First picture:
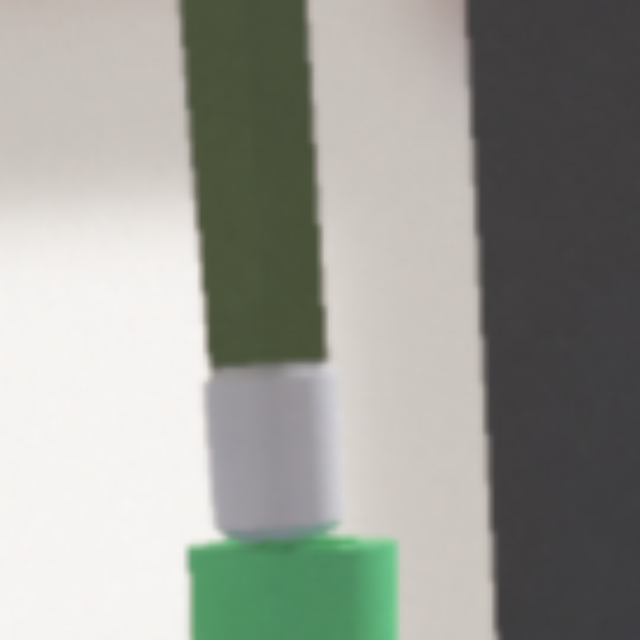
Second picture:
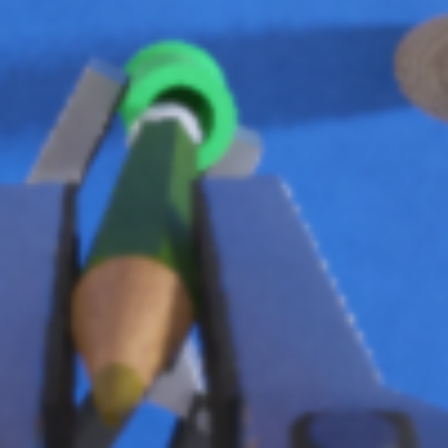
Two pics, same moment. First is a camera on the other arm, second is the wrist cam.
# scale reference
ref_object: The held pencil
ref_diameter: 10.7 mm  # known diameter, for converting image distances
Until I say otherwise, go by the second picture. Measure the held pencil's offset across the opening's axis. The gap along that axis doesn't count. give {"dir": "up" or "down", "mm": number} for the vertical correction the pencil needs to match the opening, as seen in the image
{"dir": "up", "mm": 2.8}

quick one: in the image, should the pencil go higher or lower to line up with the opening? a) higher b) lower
a

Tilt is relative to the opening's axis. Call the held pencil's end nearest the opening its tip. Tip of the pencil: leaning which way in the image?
Right
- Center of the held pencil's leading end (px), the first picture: [279, 534]
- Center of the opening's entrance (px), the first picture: [291, 542]
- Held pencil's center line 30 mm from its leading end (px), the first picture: [251, 127]
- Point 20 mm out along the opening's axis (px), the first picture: [286, 286]
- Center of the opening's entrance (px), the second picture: [179, 119]
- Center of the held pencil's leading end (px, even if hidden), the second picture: [165, 137]
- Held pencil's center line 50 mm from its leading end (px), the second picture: [155, 191]
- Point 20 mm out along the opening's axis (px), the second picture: [185, 134]
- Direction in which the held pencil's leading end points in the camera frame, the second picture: [0.08, -0.12, 0.99]
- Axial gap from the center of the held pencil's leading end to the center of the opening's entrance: 0.9 mm
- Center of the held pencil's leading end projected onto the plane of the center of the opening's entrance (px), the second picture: [165, 136]
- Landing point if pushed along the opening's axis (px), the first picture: [279, 546]
